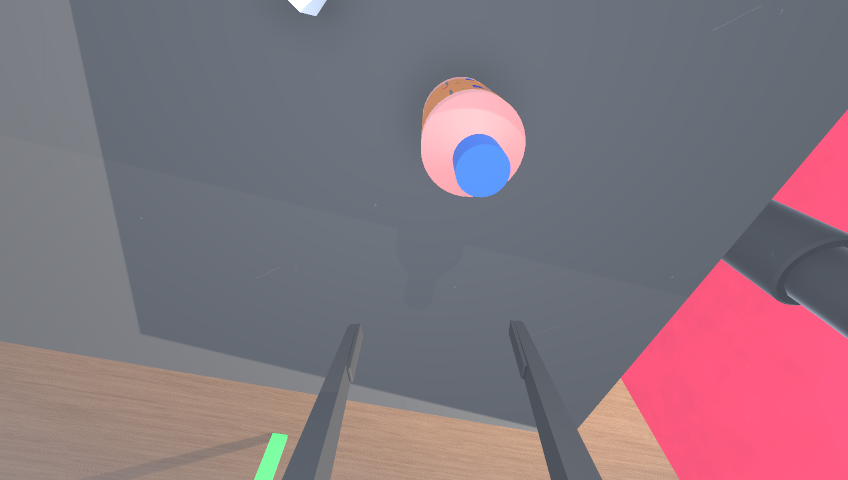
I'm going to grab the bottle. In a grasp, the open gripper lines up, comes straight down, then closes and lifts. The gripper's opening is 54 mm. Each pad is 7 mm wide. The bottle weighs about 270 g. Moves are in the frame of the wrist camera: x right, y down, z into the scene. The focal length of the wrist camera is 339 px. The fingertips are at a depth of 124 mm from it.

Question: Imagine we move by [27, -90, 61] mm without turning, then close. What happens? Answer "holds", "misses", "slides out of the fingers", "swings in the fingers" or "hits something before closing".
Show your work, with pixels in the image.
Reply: Open fingertips: [430, 136] and [530, 133]
Their height above the table: 125 mm
Way in: clear.
The fingers overlap it by 23 mm from their tips.
They meet a corner or a slope.
That's too steep for friction to hold.
Answer: slides out of the fingers
